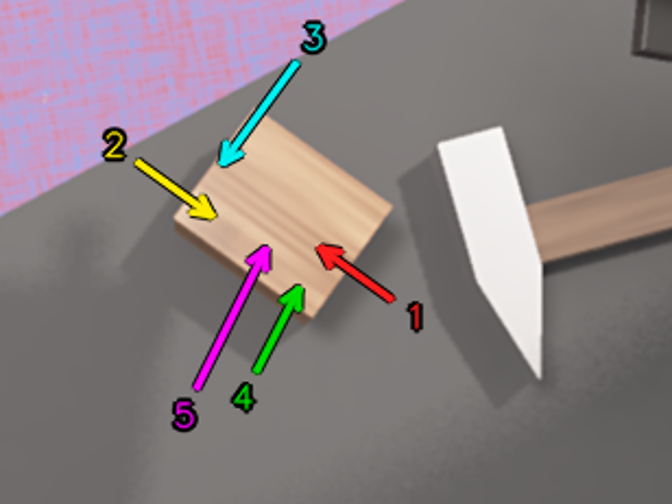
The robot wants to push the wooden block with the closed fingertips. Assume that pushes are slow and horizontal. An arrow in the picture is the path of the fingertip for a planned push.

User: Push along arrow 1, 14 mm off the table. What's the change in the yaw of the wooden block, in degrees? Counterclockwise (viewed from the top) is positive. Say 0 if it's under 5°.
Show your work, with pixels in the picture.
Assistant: The push goes from (390, 298) to (321, 248).
In the picture, it goes mostly left.
The center of mass is at (280, 219).
The push's line passes through the center of mass.
Pushing left, through the center of mass, slides it with almost no turn.
Answer: 0
